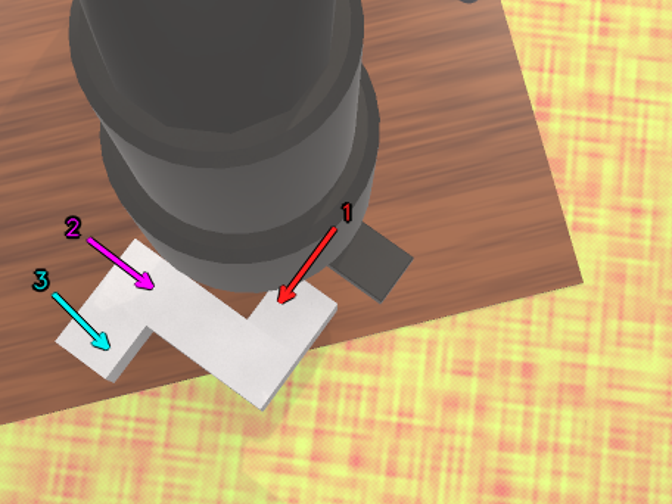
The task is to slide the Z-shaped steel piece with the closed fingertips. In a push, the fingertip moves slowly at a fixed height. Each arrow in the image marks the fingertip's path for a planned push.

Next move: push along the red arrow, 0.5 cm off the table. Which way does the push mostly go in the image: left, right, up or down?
down

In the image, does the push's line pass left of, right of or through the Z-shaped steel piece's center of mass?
Right of it

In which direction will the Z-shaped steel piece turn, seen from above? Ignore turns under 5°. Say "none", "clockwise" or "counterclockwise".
clockwise
